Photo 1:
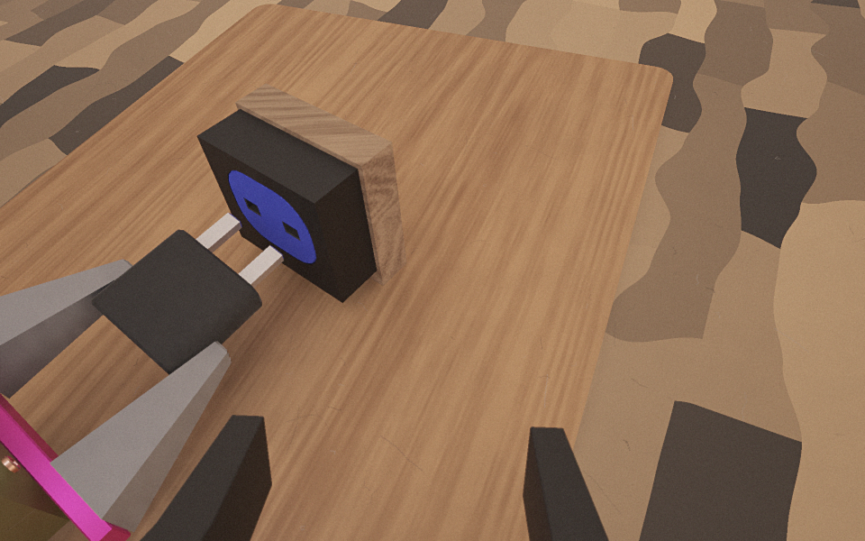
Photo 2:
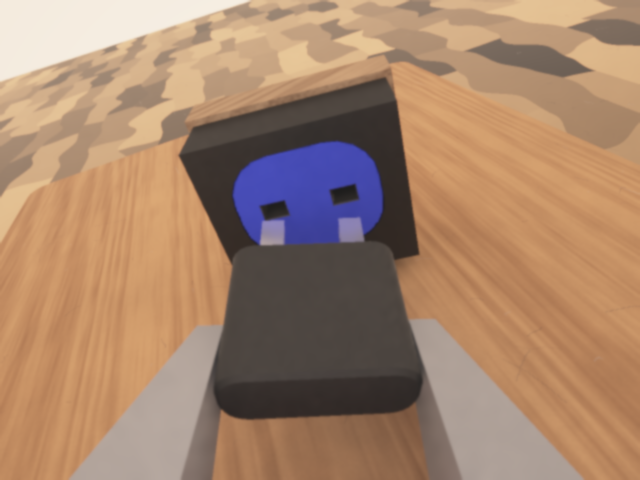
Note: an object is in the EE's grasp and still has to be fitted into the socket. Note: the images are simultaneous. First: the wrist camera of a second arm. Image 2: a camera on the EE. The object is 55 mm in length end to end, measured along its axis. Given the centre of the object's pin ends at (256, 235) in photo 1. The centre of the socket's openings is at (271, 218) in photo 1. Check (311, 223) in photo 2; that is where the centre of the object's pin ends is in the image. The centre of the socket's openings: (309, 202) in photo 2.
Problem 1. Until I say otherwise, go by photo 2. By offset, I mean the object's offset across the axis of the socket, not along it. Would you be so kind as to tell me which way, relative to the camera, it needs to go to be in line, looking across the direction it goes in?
Toward the camera
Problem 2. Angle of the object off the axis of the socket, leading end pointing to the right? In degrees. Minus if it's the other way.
-1
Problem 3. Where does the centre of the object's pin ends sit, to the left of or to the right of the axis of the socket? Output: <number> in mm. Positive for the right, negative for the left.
1
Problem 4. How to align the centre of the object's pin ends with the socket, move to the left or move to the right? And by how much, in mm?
1 mm left
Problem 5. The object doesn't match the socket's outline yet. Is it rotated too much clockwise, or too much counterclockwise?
It's rotated too much clockwise.
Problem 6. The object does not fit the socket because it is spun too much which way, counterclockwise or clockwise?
clockwise
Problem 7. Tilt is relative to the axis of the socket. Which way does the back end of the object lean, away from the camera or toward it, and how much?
Away from the camera, 5 degrees.
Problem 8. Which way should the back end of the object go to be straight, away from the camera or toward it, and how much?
Toward the camera, 5 degrees.
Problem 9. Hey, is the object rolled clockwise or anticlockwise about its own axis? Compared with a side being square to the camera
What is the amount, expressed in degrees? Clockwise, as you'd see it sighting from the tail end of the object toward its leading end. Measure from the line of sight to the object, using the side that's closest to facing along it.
1° clockwise
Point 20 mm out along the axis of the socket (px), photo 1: (229, 250)
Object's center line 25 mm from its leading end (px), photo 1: (204, 281)
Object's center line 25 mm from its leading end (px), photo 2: (314, 286)
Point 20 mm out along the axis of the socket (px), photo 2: (309, 242)
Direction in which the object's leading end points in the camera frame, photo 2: [-0.04, -0.66, 0.75]
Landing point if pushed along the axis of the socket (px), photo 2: (311, 208)
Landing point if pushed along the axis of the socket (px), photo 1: (273, 222)
